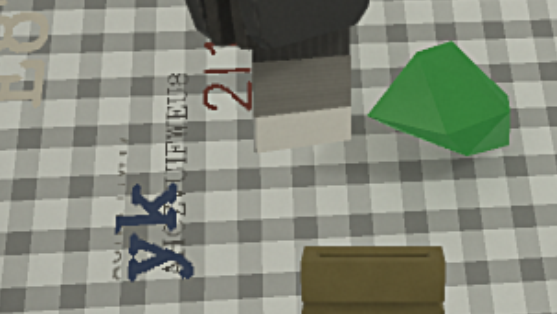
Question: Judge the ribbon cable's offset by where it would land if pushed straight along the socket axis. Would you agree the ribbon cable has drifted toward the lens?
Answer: Yes
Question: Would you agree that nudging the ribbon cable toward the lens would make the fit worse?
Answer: Yes
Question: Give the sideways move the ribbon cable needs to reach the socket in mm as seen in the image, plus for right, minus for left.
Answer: +8 mm
